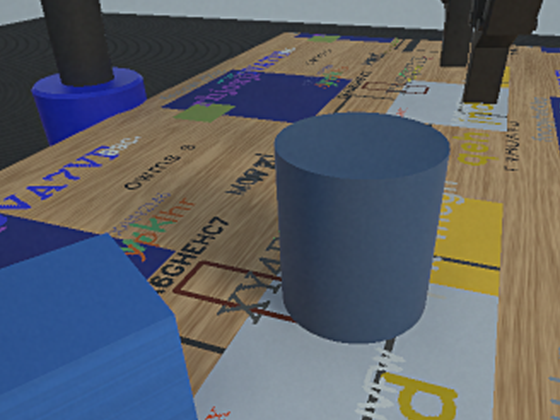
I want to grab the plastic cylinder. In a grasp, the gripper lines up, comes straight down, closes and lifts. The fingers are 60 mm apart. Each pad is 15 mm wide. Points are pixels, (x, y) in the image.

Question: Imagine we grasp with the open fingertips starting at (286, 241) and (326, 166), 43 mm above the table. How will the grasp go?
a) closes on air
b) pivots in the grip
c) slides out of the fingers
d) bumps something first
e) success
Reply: e
